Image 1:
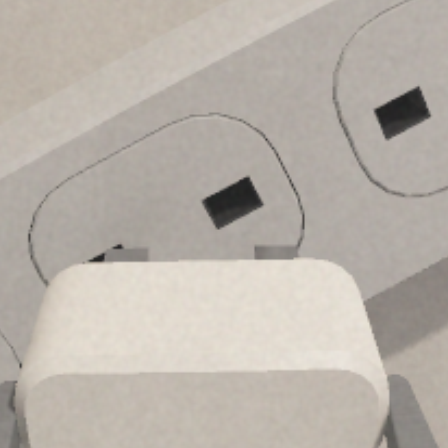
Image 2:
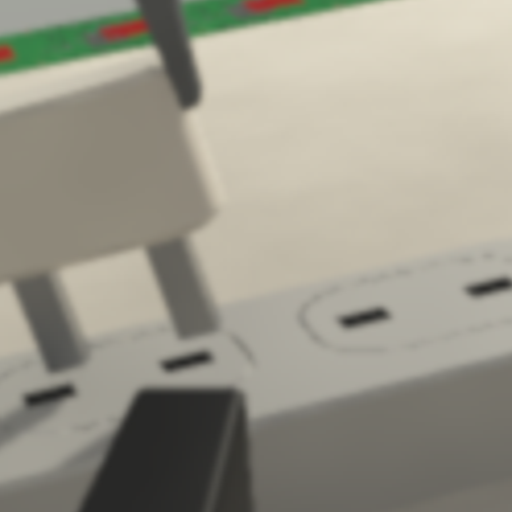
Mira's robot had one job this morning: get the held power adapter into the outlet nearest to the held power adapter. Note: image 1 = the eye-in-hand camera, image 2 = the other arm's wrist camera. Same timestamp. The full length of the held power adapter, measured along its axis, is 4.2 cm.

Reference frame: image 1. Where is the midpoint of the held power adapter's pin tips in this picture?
[201, 257]
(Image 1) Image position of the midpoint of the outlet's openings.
[169, 236]
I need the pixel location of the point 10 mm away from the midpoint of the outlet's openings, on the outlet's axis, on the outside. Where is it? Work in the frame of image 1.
[179, 268]
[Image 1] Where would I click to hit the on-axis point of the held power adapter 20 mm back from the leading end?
[201, 326]
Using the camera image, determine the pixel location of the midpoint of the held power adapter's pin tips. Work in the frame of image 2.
[135, 349]
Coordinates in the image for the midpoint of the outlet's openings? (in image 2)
[118, 378]
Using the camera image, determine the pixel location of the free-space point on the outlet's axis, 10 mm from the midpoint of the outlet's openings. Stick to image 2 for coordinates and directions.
[105, 319]
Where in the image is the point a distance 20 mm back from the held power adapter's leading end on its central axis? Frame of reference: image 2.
[89, 230]
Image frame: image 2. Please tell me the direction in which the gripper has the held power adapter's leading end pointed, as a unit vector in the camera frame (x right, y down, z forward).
[0.28, 0.88, 0.38]
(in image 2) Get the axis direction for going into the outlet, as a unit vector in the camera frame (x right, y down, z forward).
[0.12, 0.88, 0.45]
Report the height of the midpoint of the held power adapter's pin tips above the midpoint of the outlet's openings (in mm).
5.1
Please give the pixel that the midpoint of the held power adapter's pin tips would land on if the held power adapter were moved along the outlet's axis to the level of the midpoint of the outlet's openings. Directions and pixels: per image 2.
[142, 379]
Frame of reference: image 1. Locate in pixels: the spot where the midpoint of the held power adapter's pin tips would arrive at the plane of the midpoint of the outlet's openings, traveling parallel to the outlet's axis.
[195, 241]
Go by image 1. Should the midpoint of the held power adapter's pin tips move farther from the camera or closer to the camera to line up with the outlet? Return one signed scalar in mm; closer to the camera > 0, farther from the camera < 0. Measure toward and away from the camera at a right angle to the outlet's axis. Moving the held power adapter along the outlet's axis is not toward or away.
2.4
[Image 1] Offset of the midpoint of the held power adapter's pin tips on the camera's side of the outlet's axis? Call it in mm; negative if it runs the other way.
-2.4
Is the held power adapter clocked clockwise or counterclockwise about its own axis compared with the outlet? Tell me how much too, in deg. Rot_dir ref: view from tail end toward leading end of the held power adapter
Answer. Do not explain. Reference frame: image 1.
26 deg clockwise
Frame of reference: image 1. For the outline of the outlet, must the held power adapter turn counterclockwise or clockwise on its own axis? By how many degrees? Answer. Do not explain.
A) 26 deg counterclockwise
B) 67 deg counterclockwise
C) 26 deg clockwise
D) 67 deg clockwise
A
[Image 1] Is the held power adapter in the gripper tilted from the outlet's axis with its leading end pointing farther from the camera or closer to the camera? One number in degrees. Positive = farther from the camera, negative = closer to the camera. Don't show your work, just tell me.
5
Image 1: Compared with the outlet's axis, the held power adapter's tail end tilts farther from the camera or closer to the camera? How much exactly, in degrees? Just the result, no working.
5 deg closer
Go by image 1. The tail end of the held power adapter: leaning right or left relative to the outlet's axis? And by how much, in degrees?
9 deg left
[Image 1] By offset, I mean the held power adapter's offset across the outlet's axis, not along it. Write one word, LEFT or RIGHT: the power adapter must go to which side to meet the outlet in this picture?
LEFT
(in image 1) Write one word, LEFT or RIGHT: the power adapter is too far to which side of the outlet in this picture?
RIGHT
